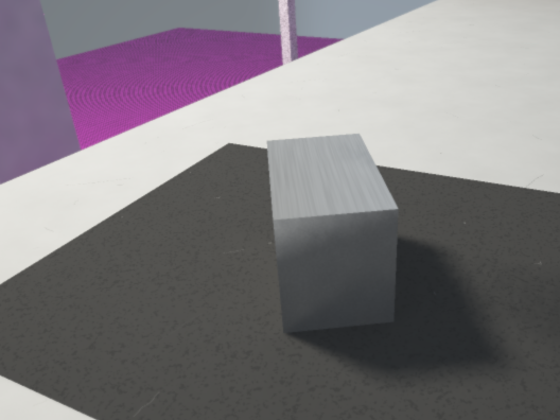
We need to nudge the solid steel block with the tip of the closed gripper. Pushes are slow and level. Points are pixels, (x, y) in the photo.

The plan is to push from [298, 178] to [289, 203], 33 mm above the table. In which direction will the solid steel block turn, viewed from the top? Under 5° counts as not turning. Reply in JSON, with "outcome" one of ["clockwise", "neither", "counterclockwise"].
{"outcome": "counterclockwise"}

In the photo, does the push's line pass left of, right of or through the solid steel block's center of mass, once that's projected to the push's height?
Left of it

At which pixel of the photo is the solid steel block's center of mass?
[325, 223]
